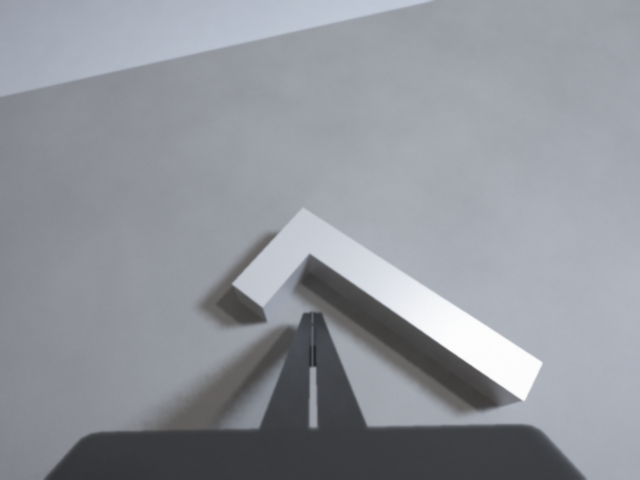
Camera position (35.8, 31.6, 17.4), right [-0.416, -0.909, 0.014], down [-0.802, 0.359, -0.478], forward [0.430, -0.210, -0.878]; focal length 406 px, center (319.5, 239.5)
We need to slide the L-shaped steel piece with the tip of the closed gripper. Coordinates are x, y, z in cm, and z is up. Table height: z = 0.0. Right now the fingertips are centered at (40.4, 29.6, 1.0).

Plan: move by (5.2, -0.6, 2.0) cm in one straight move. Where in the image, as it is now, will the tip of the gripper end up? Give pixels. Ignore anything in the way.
(275, 192)

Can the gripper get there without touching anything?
No.
